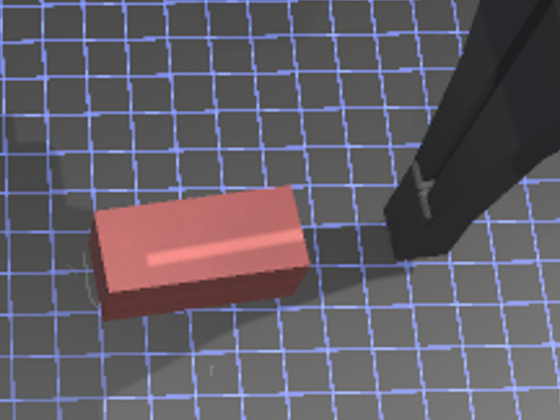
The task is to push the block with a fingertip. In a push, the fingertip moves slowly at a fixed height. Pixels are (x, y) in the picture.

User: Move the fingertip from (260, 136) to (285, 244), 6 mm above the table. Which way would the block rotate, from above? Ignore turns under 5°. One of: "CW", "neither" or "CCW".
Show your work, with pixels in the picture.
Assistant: In the picture, it goes mostly down.
The center of mass is at (195, 254). Projected to the push's height, it's at (193, 260).
The push's line passes right of the center of mass.
Pushing down, right of the center of mass, turns it clockwise.
Answer: CW
